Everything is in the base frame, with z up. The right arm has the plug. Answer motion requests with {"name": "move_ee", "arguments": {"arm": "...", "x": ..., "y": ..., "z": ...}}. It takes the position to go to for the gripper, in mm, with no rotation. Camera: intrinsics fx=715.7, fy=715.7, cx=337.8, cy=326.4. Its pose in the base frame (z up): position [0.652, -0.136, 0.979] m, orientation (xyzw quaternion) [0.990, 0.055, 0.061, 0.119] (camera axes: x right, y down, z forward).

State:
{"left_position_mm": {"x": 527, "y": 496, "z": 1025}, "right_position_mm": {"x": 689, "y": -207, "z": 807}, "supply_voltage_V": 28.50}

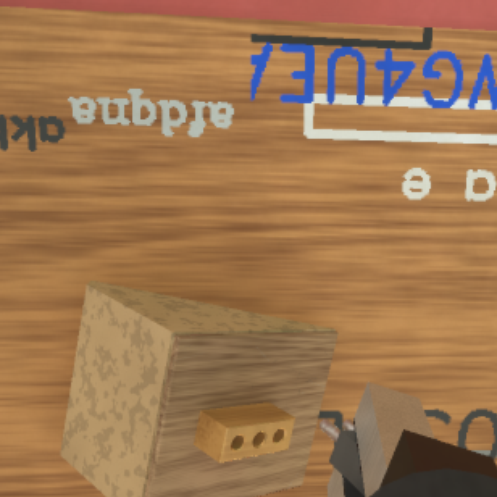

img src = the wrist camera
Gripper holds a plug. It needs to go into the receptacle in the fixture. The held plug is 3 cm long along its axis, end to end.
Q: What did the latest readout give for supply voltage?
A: 28.50 V
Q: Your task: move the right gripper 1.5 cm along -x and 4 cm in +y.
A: {"name": "move_ee", "arguments": {"arm": "right", "x": 674, "y": -167, "z": 807}}
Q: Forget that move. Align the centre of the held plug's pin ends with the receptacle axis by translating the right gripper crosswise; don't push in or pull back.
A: {"name": "move_ee", "arguments": {"arm": "right", "x": 683, "y": -222, "z": 811}}
